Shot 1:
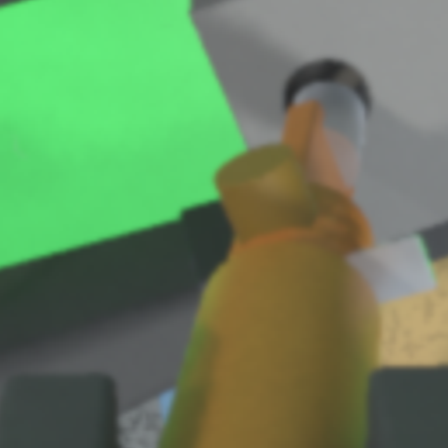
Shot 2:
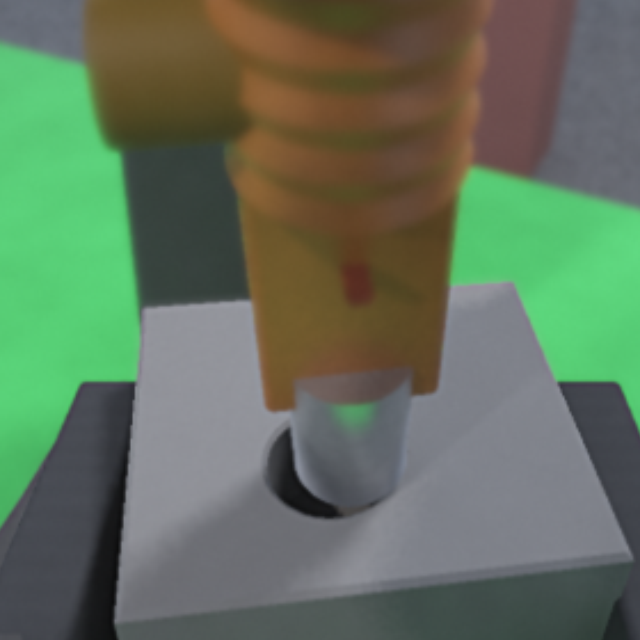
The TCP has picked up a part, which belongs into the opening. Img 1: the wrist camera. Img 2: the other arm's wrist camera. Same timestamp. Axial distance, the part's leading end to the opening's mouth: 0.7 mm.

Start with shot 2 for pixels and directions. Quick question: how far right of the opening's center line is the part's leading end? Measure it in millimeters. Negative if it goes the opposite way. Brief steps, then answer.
Tip at [350, 456], opening at [330, 459]
Gap along the axis ≈ 0.7 mm
Pushed straight in, it lands at [350, 463]
Its miss has a component of 20.2 px right
Scale that way ≈ 14.82 px/mm
Offset = 20.2 / 14.82 = 1.4 mm
Answer: 1.4

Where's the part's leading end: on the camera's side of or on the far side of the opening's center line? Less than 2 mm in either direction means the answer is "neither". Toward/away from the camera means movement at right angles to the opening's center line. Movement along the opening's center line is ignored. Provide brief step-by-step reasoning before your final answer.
Shot 2: tip at [350, 456], opening at [330, 459]
Shot 1: tip at [327, 114], opening at [326, 99]
Let g be the gap along the axis, d the offset away from shot 2's camera, and s the offset to the right in shot 2
s ≈ 1.4 mm
In shot 2 it looks 0.2 mm out along the axis: 0.62 g + 0.79 d - 0.01 s = 0.2
In shot 1 it looks -0.2 mm across the axis (right is positive): 1.0 d + 0.05 s = -0.2
Solving: g = 0.7 mm, d = -0.3 mm
Answer: neither

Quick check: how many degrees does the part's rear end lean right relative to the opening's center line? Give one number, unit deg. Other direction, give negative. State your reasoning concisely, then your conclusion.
Tip at [350, 456]
30 mm back along its center line: [348, 93]
If it were straight, that would be at [364, 45]
The difference has a component of 14.8 px left
At about 22.13 px/mm, that's 14.8 / 22.13 = 0.7 mm
Its rear end leans asin(0.7 / 30) = 1° that way, so its tip points right
Answer: -1

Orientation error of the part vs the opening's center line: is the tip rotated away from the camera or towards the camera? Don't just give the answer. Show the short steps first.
Tip at [350, 456]
30 mm back along its center line: [348, 93]
If it were straight, that would be at [364, 45]
The difference has a component of 41.9 px towards the camera
At about 10.1 px/mm, that's 41.9 / 10.1 = 4.1 mm
Its rear end leans asin(4.1 / 30) = 8° that way, so its tip points away from the camera
Answer: away
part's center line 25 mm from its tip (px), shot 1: [306, 231]
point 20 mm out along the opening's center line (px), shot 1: [342, 185]
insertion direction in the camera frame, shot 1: [-0.04, -0.36, 0.93]
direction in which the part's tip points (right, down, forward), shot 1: [0.10, -0.37, 0.92]
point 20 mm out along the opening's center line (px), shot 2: [333, 223]
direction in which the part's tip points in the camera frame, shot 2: [-0.01, 0.72, 0.69]
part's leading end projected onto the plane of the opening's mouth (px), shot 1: [327, 112]
